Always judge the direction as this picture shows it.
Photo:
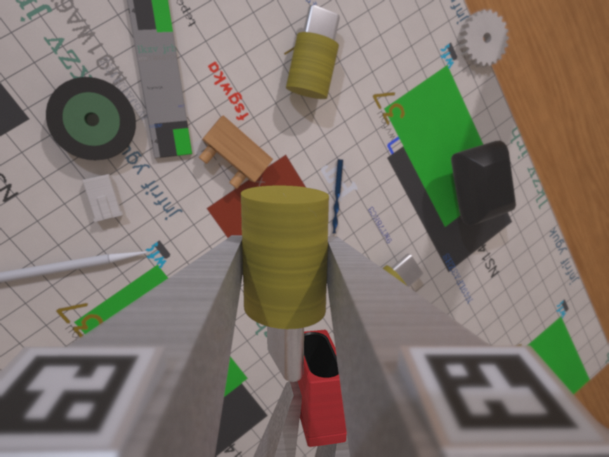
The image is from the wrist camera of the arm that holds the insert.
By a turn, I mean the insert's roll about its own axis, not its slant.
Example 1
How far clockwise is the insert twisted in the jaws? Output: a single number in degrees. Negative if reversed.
-19.1
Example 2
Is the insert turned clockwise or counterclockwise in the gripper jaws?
Counterclockwise
